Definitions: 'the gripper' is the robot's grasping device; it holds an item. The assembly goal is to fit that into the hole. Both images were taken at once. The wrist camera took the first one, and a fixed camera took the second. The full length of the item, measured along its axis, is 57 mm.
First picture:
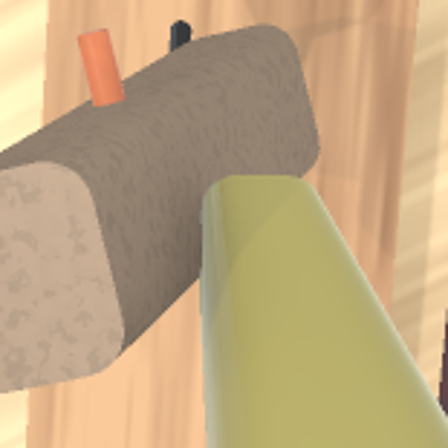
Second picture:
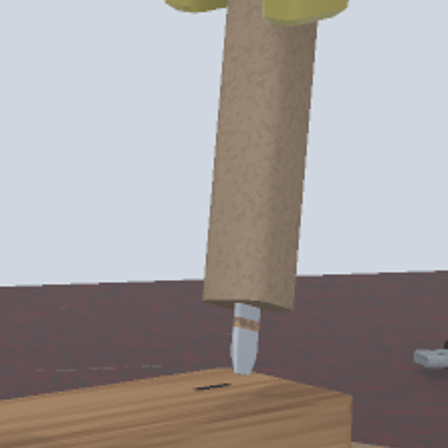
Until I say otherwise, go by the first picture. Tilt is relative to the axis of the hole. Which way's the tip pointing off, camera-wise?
Away from the camera.
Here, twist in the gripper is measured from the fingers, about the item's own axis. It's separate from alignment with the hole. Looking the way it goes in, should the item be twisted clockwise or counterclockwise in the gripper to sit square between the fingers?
It should be twisted clockwise in the gripper.
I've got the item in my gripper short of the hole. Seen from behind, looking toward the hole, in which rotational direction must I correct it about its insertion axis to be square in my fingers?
Clockwise
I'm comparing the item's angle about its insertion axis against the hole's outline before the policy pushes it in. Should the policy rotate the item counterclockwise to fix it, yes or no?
No.
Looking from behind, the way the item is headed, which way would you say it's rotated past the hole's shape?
Counterclockwise.
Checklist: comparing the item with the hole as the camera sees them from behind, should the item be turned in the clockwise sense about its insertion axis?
Yes
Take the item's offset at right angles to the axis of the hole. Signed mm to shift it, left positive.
6 mm
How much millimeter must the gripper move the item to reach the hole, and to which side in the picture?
6 mm to the left
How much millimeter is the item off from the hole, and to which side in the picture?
6 mm to the right
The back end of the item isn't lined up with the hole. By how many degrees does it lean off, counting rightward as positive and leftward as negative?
-10°
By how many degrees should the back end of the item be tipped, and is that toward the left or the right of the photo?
10°, toward the right.
